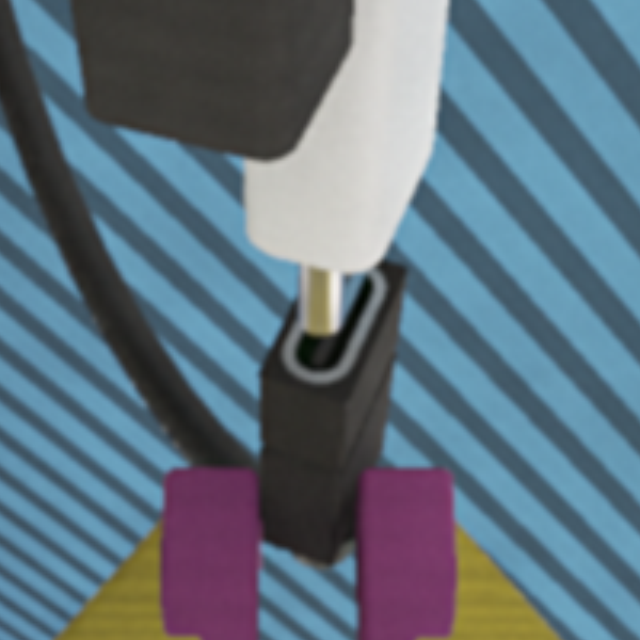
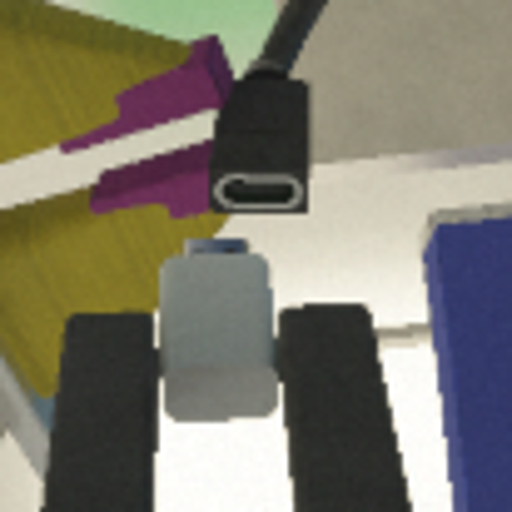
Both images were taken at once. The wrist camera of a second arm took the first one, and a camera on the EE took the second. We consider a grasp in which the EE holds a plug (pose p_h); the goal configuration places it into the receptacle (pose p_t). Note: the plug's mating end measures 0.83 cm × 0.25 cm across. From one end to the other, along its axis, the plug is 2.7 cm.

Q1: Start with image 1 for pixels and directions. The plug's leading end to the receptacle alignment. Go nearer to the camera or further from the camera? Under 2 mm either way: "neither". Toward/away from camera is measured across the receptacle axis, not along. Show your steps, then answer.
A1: Image 1: tip at (337, 286), receptacle at (334, 319)
Image 2: tip at (213, 246), receptacle at (258, 191)
Let g be the gap along the axis, d the offset away from image 1's camera, and s the offset to the right in image 1
s ≈ 0.0 mm
In image 1 it looks 1.9 mm out along the axis: 0.61 g + 0.8 d = 1.9
In image 2 it looks 6.6 mm out along the axis: 0.53 g - 0.3 d + 0.79 s = 6.6
Solving: g = 9.6 mm, d = -5.0 mm
Final answer: Further
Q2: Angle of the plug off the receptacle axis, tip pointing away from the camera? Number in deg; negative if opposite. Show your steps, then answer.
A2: Tip at (337, 286)
10 mm back along its center line: (342, 149)
If it were straight, that would be at (345, 163)
The difference has a component of 14.2 px further from the camera
At about 14.49 px/mm, that's 14.2 / 14.49 = 1.0 mm
Its rear end leans asin(1.0 / 10) = 6° that way, so its tip points nearer to the camera
Final answer: -6
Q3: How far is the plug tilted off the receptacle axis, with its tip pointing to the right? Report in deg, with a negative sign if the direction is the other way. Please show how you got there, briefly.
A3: Tip at (337, 286)
10 mm back along its center line: (342, 149)
If it were straight, that would be at (345, 163)
The difference has a component of 4.0 px to the left
At about 19.55 px/mm, that's 4.0 / 19.55 = 0.2 mm
Its rear end leans asin(0.2 / 10) = 1° that way, so its tip points to the right
Final answer: 1
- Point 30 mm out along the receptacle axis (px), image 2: (246, 350)
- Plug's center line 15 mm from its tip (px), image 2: (216, 321)
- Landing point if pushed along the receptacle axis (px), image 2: (219, 201)
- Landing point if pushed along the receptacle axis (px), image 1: (330, 381)
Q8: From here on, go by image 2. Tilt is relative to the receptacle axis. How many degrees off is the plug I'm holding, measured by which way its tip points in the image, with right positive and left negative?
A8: -5°
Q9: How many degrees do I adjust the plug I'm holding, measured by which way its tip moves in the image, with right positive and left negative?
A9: 5°
